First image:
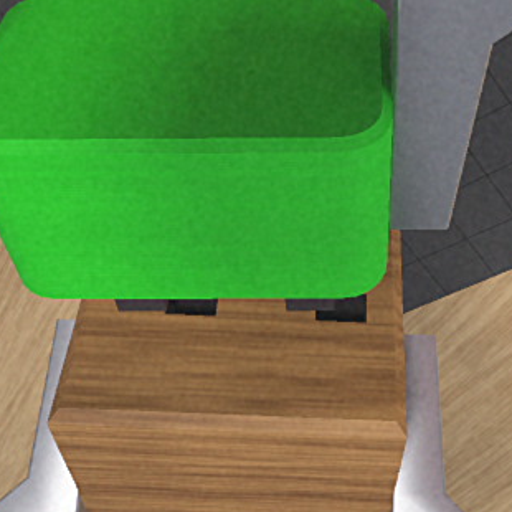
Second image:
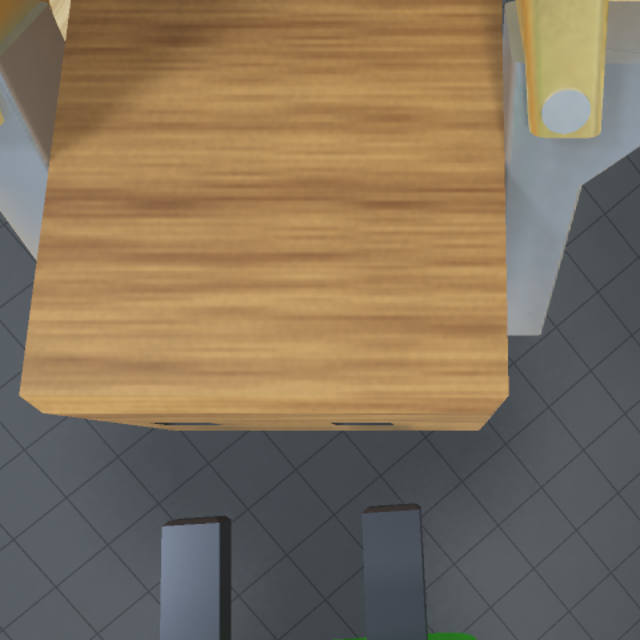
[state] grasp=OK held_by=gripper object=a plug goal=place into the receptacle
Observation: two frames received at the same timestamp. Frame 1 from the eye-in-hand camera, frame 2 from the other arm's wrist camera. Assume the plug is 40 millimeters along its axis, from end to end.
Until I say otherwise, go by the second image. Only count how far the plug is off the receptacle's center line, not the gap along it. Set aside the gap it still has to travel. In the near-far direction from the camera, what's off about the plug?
It's too near the camera.
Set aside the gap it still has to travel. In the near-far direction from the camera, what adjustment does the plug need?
Move it farther from the camera.
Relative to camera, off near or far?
Near
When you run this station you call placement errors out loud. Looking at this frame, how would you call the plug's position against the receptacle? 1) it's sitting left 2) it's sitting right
2
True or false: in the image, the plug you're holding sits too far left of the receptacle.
False
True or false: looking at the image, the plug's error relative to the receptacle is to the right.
True
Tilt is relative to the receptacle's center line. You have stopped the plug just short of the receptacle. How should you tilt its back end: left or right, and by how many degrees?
Left, 4°
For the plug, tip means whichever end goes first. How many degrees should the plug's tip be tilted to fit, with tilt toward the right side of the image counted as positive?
4°
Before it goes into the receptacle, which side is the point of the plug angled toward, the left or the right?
It's angled toward the left.
